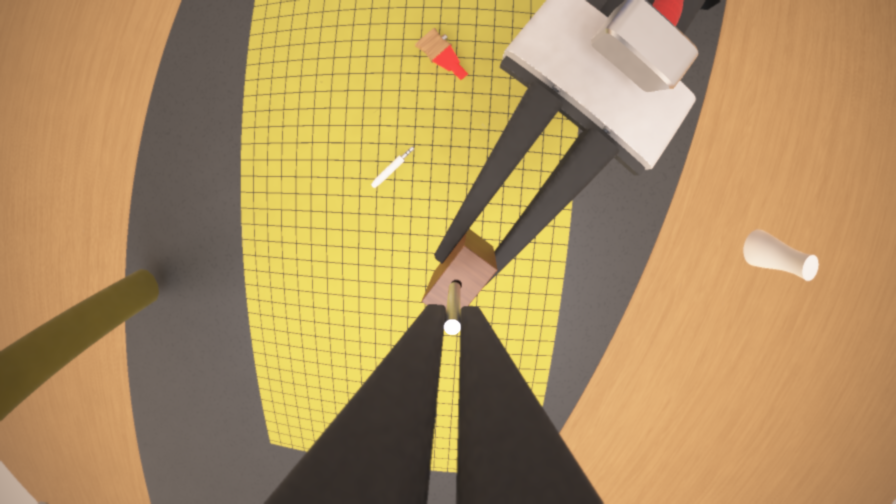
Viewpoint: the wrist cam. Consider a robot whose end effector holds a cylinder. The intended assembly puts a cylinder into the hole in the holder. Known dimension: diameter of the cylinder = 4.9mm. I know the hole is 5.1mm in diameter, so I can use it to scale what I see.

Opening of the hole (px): (456, 284)
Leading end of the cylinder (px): (454, 288)
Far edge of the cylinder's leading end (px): (453, 293)
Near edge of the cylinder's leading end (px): (455, 282)
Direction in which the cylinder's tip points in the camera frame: [0.02, -0.20, 0.98]
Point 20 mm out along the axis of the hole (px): (453, 299)
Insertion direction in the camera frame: [0.06, -0.20, 0.98]
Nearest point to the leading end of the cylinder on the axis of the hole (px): (454, 298)
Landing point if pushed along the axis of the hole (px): (457, 275)
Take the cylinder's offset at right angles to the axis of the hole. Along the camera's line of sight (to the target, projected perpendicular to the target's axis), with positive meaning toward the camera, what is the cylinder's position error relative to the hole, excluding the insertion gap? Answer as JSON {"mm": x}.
{"mm": 4.2}
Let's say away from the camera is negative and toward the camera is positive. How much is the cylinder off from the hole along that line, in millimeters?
+4.2 mm
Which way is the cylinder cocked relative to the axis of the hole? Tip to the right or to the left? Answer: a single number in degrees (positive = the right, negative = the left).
-2.4
